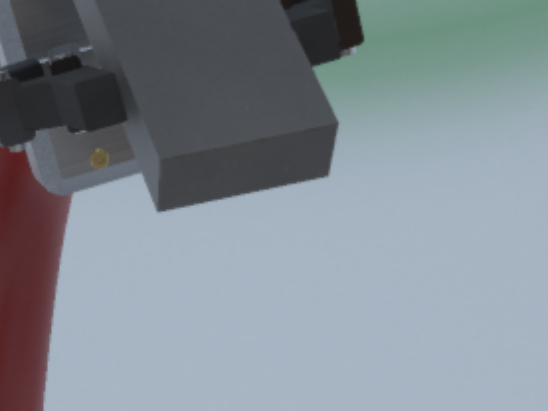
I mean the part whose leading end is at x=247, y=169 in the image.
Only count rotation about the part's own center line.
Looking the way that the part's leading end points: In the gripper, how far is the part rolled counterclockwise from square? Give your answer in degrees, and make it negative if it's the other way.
6
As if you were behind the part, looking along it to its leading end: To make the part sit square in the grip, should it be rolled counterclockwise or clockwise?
clockwise
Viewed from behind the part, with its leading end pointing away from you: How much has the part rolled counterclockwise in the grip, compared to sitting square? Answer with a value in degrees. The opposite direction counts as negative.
6
